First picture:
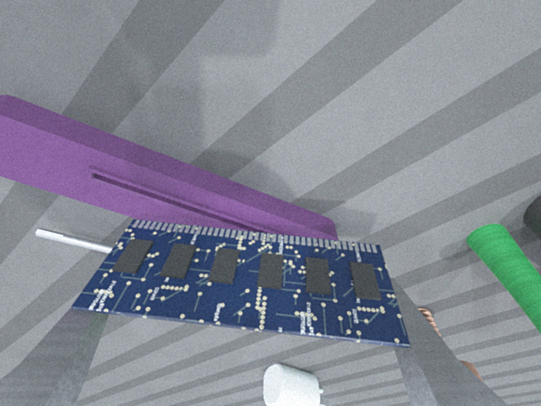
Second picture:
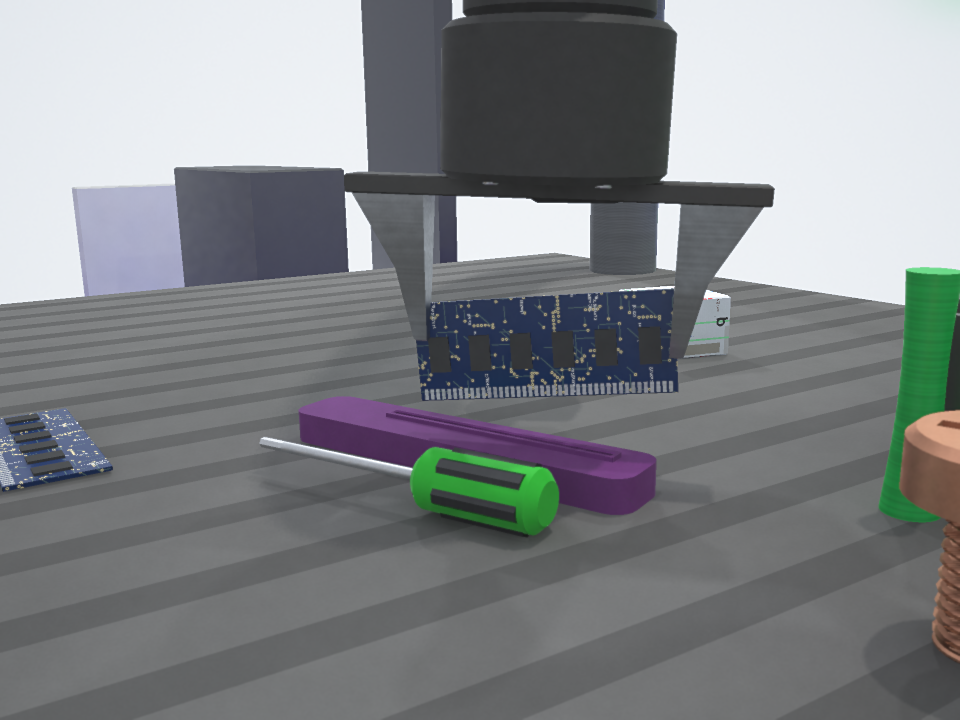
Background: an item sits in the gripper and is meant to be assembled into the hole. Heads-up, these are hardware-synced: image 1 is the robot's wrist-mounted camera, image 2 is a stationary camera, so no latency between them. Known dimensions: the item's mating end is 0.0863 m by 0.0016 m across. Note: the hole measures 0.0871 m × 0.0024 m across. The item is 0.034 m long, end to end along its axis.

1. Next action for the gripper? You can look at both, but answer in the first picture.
Swing the item's tail end 5° right, pivoting on its leading end. Turn it 23° clockwise, as seen from its tail end. Shift the item 16.1 mm left and 6.8 mm away from the camera. Then guide it straight in.
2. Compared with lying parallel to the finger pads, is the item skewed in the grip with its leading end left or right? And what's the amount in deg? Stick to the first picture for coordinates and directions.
7° right
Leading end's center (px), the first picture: (255, 233)
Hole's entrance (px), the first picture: (213, 217)
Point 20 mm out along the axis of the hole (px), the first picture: (203, 258)
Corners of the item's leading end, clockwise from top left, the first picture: (139, 219), (373, 243), (372, 246), (140, 222)
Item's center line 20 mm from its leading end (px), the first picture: (246, 281)
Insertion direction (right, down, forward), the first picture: [0.01, -0.65, 0.76]
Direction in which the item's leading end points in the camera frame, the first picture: [0.08, -0.62, 0.78]
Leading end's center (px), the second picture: (546, 396)
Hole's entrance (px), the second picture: (494, 430)
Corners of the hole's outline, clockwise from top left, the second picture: (395, 412), (400, 411), (609, 451), (606, 454)
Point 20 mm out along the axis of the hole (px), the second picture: (494, 373)
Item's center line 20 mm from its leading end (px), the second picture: (542, 337)
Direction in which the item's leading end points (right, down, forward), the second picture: [0.09, 0.98, 0.19]
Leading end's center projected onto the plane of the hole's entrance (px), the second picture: (546, 429)
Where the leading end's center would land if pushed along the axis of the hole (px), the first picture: (256, 210)
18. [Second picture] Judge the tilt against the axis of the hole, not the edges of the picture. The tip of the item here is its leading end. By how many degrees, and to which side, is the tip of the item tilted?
4° to the right
